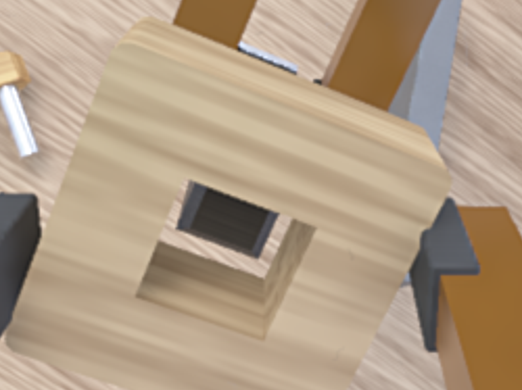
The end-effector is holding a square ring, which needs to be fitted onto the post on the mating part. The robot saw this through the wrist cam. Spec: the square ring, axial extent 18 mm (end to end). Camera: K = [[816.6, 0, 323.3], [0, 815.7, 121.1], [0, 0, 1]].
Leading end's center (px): (231, 208)
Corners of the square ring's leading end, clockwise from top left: (139, 10), (432, 130), (310, 376), (36, 283)
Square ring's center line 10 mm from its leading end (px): (228, 236)
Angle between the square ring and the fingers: 3.2 degrees
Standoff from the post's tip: 11 mm
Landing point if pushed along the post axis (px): (235, 182)
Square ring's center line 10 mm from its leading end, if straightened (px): (227, 236)

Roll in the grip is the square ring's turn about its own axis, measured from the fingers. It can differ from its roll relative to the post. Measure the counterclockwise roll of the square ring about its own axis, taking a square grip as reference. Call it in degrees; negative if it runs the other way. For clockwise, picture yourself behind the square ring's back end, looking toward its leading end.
-23.0

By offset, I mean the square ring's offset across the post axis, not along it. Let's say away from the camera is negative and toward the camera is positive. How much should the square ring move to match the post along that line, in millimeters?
-5 mm

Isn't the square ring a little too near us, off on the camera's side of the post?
Yes
